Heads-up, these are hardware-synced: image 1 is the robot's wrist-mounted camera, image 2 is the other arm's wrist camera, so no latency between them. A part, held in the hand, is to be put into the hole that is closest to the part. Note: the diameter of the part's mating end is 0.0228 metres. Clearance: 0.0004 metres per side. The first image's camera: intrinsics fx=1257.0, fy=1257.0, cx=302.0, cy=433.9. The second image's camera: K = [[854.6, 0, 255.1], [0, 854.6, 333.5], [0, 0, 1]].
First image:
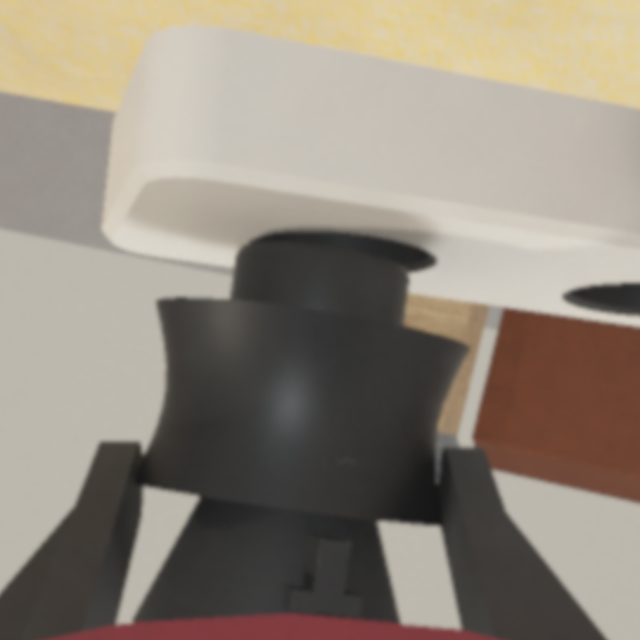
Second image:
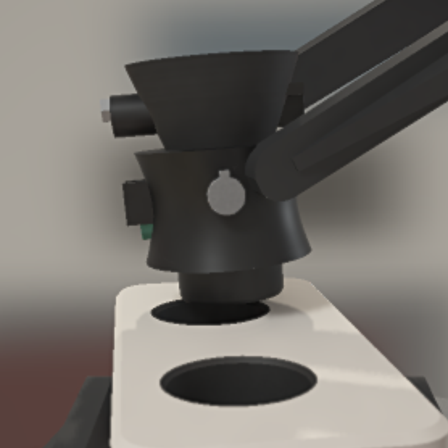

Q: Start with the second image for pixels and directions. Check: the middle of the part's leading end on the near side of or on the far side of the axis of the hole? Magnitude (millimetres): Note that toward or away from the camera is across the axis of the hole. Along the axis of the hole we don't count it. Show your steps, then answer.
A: The second image: leading end at [232, 294], hole at [210, 310]
The first image: leading end at [323, 260], hole at [342, 254]
Let g be the gap along the axis, d the offset away from the second image's camera, and s the offset to the right in the second image
s ≈ 4.8 mm
In the second image it looks 3.3 mm out along the axis: 0.97 g + 0.24 d = 3.3
In the first image it looks -2.3 mm across the axis (right is positive): -0.93 d + 0.37 s = -2.3
Solving: g = 2.3 mm, d = 4.4 mm
=> 4.4 mm to the far side

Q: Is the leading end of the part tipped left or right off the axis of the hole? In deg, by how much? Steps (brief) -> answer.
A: Leading end at [232, 294]
30 mm back along its center line: [220, 154]
If it were straight, that would be at [229, 153]
The difference has a component of 8.9 px left
At about 4.79 px/mm, that's 8.9 / 4.79 = 1.9 mm
Its rear end leans asin(1.9 / 30) = 4° that way, so its leading end points right
=> 4° right

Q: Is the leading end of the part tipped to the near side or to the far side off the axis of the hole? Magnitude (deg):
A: 2° to the near side

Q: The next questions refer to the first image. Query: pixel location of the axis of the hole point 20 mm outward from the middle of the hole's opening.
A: [328, 402]

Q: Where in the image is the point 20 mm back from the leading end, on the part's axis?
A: [302, 413]

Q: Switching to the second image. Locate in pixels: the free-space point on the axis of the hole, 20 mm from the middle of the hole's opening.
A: [207, 216]

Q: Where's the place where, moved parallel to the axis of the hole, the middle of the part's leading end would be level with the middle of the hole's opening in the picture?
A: [232, 304]

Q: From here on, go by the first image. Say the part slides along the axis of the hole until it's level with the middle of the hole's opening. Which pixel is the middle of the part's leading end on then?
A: [325, 242]

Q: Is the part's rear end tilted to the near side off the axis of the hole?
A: No
